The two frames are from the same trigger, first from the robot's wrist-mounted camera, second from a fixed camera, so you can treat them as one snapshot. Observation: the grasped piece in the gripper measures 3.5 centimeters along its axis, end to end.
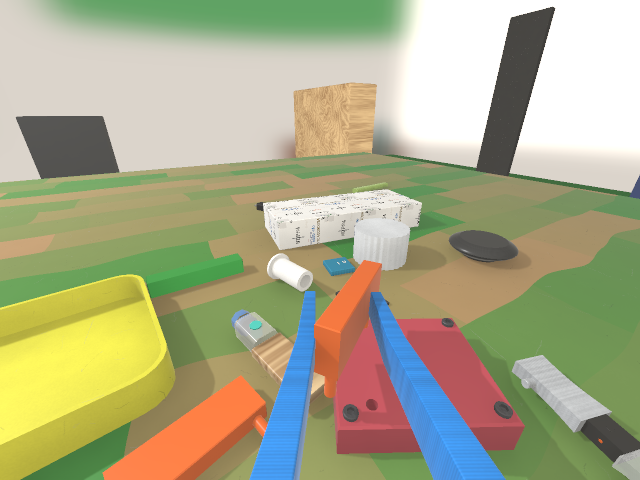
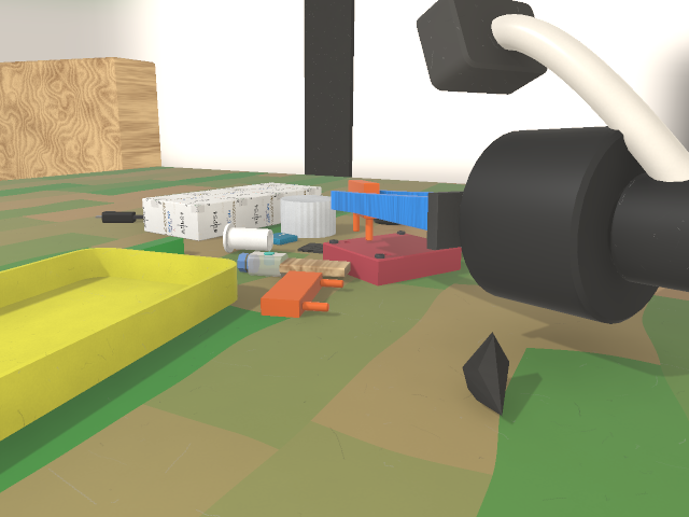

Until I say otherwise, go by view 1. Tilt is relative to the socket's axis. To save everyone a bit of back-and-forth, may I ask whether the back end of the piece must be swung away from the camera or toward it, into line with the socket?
Toward
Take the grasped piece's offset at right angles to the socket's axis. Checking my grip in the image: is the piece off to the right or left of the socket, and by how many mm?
Left, 6.6 mm
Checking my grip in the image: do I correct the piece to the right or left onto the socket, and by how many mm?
Right, 6.6 mm
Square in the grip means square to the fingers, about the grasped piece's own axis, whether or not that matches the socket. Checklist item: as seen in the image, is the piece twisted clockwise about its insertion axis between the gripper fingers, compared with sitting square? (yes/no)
Yes
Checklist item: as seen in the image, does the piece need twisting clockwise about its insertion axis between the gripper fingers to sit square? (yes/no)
No
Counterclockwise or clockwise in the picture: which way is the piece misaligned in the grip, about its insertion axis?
clockwise
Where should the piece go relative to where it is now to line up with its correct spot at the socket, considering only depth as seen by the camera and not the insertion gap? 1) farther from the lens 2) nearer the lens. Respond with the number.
1
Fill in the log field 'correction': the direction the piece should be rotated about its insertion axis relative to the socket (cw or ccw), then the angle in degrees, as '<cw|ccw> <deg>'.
ccw 26
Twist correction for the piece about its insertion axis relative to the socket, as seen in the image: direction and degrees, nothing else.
counterclockwise 26°
